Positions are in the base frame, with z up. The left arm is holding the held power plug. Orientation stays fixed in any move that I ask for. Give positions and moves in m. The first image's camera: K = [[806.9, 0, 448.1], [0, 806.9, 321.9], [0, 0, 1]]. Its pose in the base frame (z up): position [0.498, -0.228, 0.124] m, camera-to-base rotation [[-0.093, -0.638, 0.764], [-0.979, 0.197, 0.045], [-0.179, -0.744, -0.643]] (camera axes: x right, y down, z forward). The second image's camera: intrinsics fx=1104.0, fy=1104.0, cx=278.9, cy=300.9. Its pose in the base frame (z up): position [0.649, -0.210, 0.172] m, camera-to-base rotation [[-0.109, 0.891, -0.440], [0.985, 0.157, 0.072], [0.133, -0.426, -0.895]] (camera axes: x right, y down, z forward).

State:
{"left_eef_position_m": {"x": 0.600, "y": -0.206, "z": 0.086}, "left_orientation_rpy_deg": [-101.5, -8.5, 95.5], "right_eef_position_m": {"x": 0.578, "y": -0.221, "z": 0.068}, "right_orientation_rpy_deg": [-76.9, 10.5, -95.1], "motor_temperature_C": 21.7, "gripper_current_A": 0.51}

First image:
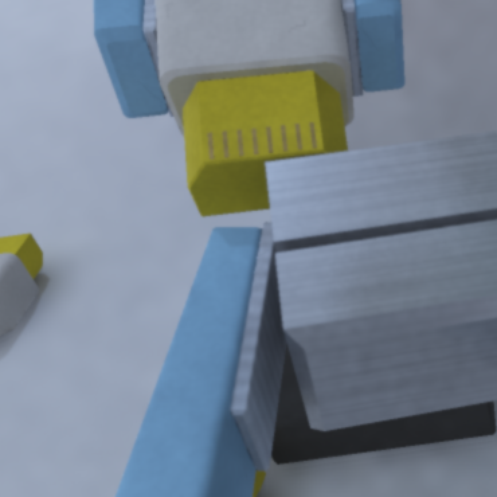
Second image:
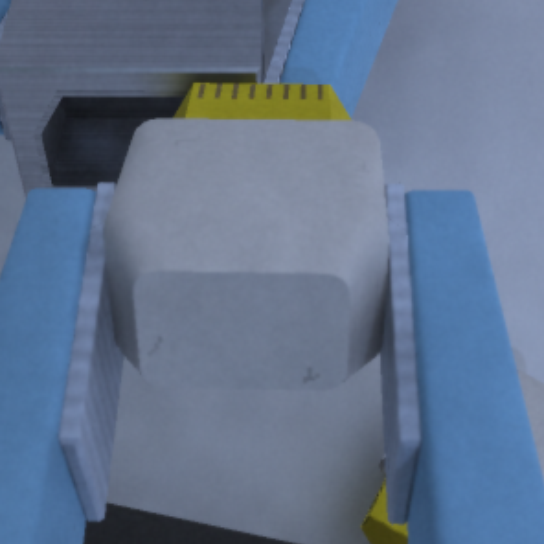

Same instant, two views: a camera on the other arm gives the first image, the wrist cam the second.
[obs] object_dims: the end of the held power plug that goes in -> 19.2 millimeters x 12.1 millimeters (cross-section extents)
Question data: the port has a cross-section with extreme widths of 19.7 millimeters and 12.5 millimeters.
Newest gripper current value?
0.51 A
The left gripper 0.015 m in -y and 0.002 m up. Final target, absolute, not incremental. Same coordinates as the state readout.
{"x": 0.600, "y": -0.221, "z": 0.088}
